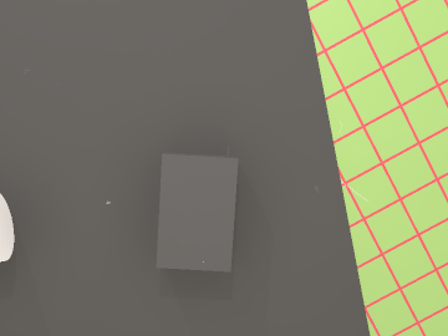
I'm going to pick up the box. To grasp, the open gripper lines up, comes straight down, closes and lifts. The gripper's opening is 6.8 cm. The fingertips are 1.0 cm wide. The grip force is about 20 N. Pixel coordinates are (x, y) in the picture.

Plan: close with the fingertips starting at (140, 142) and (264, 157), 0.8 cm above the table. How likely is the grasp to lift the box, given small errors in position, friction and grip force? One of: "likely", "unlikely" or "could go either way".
could go either way
